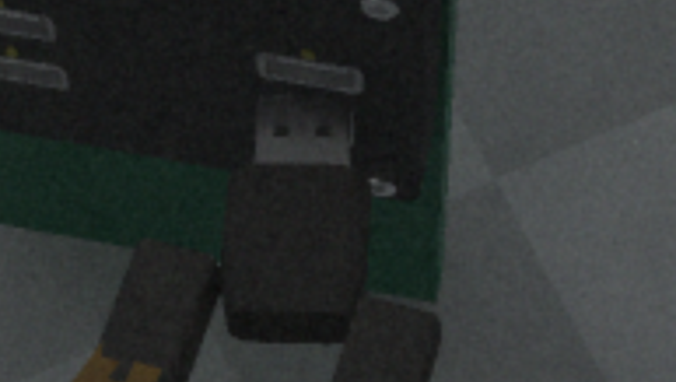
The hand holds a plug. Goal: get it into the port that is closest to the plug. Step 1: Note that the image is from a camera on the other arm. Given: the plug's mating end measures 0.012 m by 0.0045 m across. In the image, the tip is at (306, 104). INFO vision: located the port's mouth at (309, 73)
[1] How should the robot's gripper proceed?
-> Tilt the plug's rear end 7.7° left and 8.3° away from the camera, pivoting on its tip. Shift the plug 1 mm left and 1 mm away from the camera. Then guide it straight in.
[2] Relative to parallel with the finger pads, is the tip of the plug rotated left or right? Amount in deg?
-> Left, 14.5°
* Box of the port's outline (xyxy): [262, 56, 355, 89]
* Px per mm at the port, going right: 7.6
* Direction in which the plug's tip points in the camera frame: [0.04, -0.80, 0.60]
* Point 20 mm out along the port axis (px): (276, 208)
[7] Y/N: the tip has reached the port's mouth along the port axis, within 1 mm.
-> No
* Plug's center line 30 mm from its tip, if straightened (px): (254, 315)
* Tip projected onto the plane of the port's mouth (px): (314, 69)
